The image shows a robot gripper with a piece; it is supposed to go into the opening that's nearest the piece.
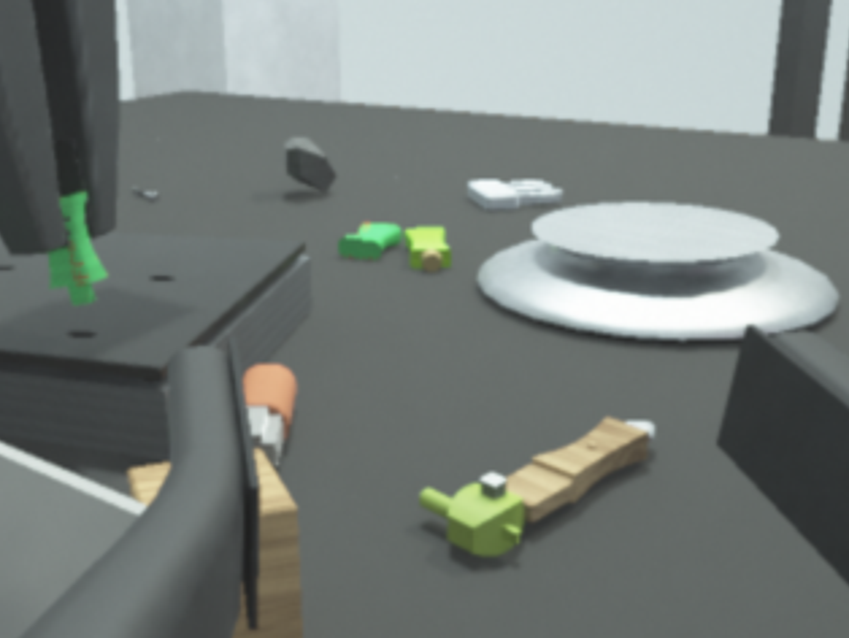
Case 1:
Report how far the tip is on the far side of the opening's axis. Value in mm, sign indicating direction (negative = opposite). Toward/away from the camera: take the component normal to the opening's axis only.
-0.3
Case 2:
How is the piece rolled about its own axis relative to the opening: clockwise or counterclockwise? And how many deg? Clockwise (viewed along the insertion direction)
Unclear from this view: probably between 22° clockwise and 18° counterclockwise. I'd look again from closer, or from another side.
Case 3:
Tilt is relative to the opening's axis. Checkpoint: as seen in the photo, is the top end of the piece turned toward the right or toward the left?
left
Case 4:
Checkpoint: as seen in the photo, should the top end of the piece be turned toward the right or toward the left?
right
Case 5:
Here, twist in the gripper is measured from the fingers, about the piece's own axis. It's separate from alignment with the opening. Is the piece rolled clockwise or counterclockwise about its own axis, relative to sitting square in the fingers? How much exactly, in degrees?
Unclear from this view: probably between 27° clockwise and 13° counterclockwise. I'd look again from closer, or from another side.
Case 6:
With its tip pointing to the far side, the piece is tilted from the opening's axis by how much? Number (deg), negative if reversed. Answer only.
-10
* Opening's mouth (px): x=81, y=334
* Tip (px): x=84, y=302
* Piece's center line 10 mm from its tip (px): x=74, y=267
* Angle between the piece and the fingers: 2°
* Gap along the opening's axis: 9.1 mm
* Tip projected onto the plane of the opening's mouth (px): x=87, y=333
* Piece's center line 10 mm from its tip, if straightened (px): x=80, y=267
